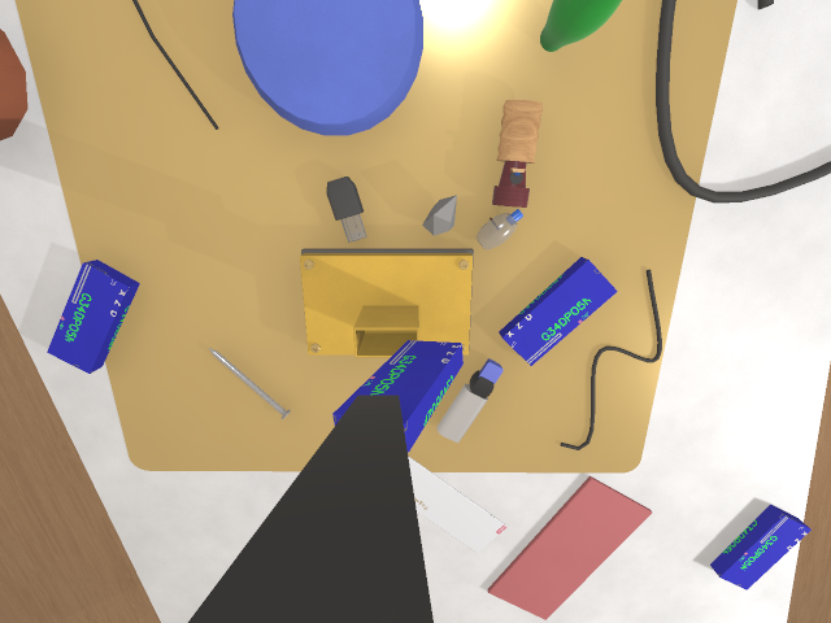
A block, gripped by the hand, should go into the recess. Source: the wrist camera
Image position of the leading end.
(435, 351)

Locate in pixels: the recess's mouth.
(386, 343)

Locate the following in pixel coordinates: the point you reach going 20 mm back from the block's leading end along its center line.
(422, 368)

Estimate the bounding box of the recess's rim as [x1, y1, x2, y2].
[355, 330, 416, 355]

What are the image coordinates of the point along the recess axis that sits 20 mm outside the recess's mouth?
(383, 358)

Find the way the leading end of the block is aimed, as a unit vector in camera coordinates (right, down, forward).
[0.37, -0.31, 0.87]

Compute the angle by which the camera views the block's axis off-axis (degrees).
31

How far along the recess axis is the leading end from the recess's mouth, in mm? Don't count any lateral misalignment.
5.6 mm

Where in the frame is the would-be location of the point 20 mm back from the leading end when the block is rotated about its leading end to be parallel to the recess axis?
(437, 367)

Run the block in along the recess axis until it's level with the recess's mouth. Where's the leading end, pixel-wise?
(434, 347)

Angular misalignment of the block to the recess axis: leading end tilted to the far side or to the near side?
Near side

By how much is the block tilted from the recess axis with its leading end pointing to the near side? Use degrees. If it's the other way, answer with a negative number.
3

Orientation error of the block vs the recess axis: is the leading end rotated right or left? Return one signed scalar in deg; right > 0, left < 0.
22

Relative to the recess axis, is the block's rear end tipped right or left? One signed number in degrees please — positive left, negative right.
22

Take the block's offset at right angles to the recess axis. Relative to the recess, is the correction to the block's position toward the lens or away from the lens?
Toward the lens

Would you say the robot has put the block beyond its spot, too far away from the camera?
Yes

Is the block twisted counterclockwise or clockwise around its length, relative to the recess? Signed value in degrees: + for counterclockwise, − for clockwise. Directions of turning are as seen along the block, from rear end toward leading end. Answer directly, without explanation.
6

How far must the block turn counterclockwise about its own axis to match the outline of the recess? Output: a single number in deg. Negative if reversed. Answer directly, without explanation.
-6

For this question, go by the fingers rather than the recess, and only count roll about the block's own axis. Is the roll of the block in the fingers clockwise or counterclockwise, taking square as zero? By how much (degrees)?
6° counterclockwise

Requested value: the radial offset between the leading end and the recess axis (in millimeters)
26.5
